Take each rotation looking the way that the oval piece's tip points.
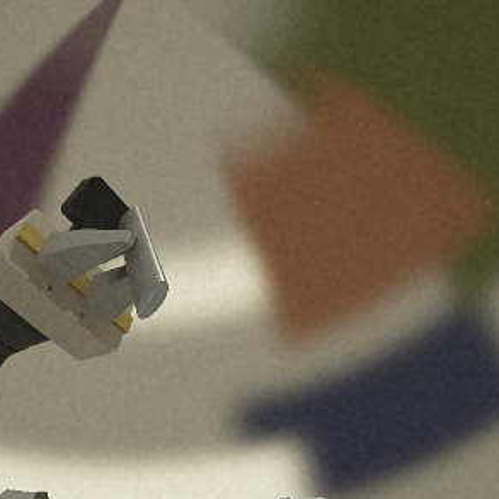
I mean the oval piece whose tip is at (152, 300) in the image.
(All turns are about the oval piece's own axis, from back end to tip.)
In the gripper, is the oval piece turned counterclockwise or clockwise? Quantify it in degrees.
clockwise, 18°
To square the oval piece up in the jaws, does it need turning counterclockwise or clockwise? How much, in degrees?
counterclockwise, 18°
